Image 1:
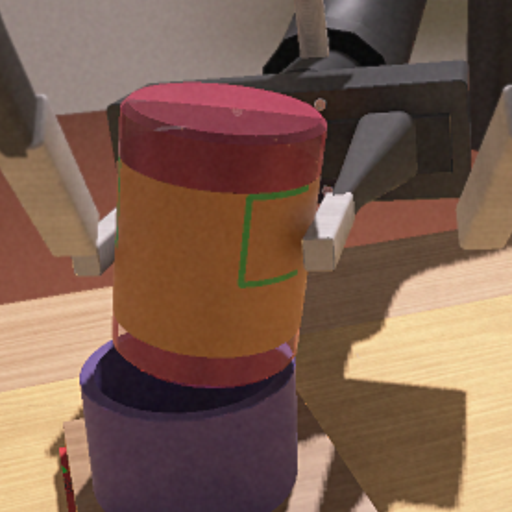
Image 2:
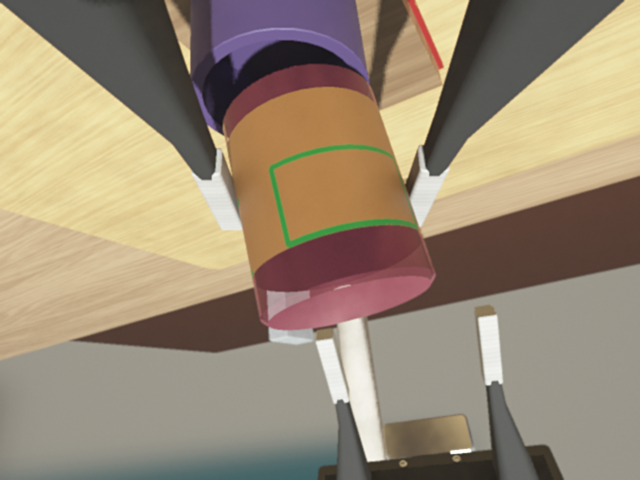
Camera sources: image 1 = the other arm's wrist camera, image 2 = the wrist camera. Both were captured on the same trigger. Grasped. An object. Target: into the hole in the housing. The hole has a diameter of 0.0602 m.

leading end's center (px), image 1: (205, 341)
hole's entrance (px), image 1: (188, 364)
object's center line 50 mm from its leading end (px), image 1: (217, 193)
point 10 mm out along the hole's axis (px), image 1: (186, 336)
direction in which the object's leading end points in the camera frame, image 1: [-0.11, 0.90, 0.42]
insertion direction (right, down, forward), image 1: [0.03, 0.92, 0.38]
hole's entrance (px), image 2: (281, 99)
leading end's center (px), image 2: (298, 116)
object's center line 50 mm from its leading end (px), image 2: (330, 233)
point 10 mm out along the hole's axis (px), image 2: (282, 120)
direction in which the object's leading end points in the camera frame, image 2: [-0.23, -0.91, 0.35]
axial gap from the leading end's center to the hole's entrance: 8.7 mm
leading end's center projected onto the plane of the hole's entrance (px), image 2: (297, 98)
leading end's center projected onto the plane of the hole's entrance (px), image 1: (206, 365)

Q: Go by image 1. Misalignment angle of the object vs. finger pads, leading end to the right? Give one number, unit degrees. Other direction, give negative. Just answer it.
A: -13

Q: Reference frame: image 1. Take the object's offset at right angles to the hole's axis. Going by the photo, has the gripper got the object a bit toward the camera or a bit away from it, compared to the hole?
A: A bit toward the camera, 2.0 mm.

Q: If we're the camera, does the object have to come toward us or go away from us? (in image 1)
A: away from us

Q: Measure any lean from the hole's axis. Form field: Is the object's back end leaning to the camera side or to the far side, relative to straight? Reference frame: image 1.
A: The back end leans 3° to the camera side.

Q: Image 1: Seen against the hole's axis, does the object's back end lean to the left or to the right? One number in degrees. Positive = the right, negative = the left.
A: 8

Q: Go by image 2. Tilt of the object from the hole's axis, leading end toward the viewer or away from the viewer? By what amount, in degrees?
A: toward, 1 deg
